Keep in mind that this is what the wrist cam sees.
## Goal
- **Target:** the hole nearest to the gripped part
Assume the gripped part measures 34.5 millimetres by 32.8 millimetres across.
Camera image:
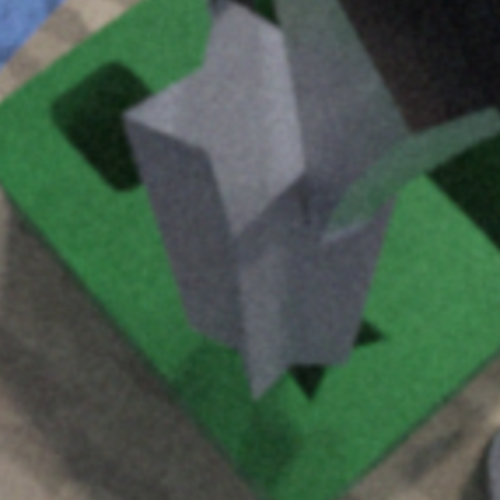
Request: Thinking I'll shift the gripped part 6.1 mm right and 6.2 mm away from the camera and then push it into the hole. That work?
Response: No. Roll the gripped part 19° counterclockwise, as seen from its tail end. Then make that move, and guide it straight in.

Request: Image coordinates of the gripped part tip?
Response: (274, 321)

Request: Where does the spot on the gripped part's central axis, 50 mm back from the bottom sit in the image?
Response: (273, 234)

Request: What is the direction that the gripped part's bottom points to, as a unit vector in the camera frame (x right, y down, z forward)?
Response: [0.00, 0.21, 0.98]

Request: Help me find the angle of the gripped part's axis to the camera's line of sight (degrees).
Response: 17°

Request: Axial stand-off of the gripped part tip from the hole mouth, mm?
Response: Hard to tell at this size: about 5 to 28 mm. A closer look would help.

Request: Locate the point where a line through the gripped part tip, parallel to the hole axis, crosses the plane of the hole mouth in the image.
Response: (275, 345)

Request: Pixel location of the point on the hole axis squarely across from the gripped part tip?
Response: (303, 295)
